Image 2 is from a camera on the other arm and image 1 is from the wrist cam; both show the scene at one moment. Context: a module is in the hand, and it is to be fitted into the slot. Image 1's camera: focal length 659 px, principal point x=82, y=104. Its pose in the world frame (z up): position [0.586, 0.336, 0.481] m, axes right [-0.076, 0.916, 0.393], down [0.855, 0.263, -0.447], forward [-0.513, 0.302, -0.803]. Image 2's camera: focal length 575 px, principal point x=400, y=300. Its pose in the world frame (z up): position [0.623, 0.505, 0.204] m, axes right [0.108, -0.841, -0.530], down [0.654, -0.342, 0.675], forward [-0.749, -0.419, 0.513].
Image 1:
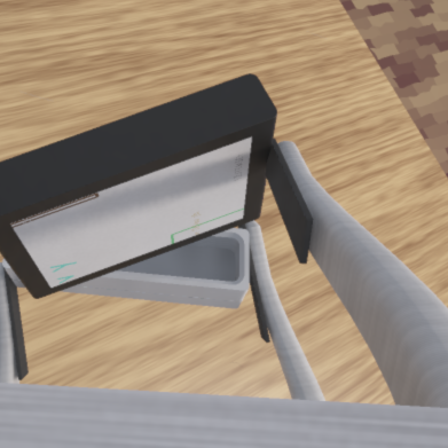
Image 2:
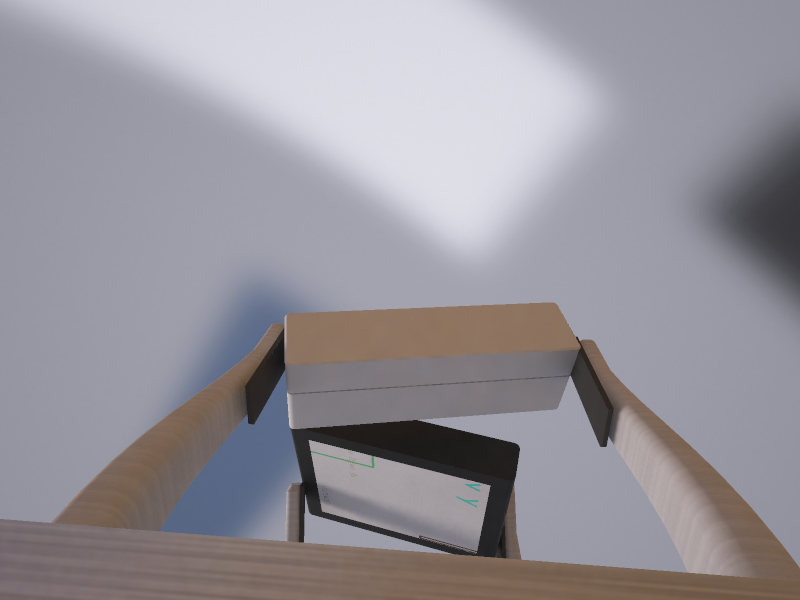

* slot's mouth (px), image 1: x=125, y=248
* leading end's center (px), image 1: x=141, y=238
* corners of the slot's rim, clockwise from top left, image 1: x=18, y=218, x=240, y=237, x=240, y=281, x=11, y=259
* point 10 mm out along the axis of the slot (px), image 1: x=124, y=238
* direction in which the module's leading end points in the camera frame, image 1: [0.16, 0.54, 0.83]
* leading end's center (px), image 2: x=402, y=434
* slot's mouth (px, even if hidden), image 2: x=423, y=392
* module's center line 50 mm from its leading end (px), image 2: x=402, y=515
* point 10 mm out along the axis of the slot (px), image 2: x=420, y=415
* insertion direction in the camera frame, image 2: [0.07, -0.77, -0.63]
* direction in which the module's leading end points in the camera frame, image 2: [0.00, -0.74, -0.68]
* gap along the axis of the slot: 16 mm
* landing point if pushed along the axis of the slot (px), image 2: x=406, y=398
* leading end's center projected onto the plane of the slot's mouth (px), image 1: x=141, y=255
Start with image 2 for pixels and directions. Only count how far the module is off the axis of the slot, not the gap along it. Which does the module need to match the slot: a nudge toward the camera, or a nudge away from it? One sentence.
It needs a nudge away from the camera.
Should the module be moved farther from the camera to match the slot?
Yes
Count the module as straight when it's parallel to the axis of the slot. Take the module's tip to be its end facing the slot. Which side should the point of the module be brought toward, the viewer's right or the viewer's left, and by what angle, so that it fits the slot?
The viewer's right, 4°
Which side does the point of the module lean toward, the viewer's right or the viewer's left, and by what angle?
The viewer's left, 4°
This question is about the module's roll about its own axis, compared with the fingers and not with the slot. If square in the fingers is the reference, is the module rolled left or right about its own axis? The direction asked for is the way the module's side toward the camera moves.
left
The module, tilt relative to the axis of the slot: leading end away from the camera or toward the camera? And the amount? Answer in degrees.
toward, 4°
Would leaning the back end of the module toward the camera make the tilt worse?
No
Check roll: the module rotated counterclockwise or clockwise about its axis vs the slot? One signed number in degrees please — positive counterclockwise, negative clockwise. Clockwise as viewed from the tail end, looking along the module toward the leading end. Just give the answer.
25
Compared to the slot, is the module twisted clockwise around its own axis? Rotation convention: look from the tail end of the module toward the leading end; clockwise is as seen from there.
no
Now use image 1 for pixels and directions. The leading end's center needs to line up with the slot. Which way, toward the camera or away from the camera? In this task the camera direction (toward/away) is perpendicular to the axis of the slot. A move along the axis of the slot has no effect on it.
away
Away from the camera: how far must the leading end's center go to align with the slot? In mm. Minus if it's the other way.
2
